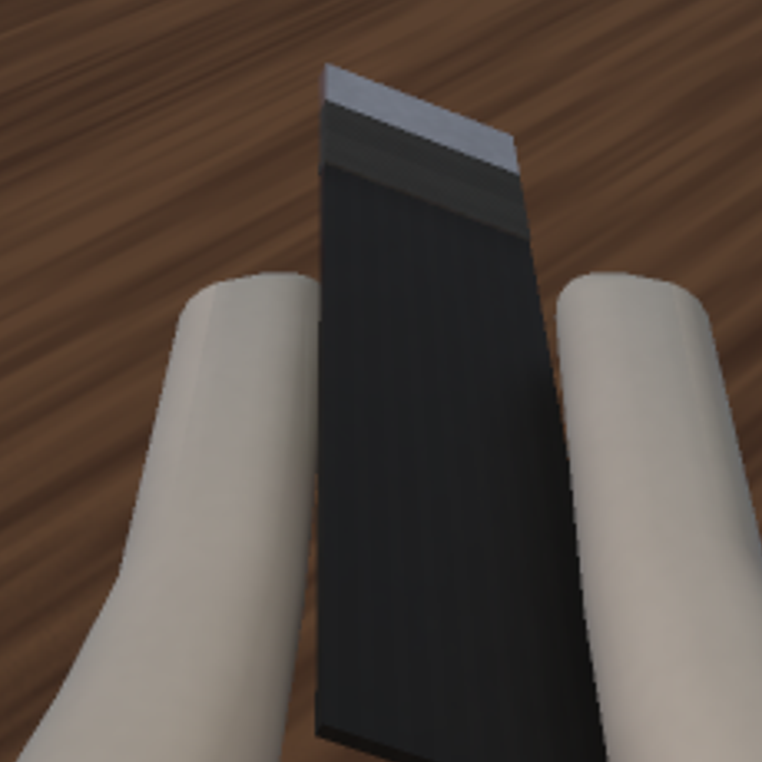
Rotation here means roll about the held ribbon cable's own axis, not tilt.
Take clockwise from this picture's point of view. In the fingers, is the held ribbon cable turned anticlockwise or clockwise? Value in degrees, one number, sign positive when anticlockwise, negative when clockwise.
-25
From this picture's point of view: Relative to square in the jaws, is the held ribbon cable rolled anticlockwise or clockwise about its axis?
clockwise
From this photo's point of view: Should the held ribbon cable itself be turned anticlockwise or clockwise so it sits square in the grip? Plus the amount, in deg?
anticlockwise, 25°
